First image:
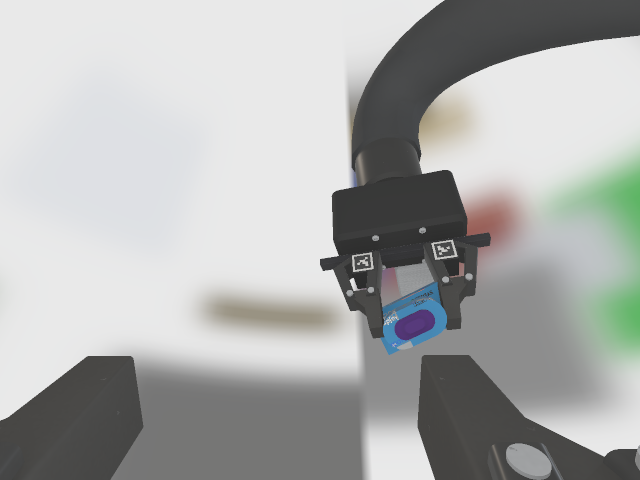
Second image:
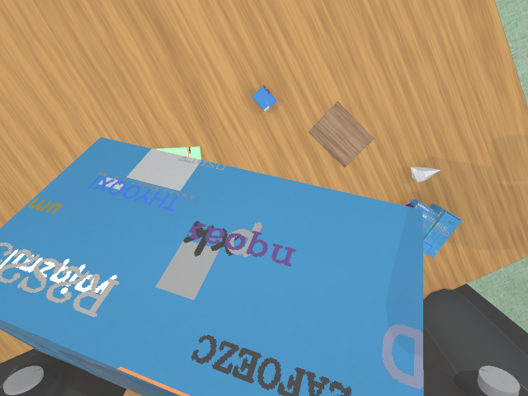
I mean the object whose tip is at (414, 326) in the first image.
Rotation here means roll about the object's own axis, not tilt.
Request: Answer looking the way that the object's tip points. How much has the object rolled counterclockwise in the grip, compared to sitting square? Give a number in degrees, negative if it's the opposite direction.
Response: -19

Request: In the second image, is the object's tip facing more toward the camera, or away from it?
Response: Away
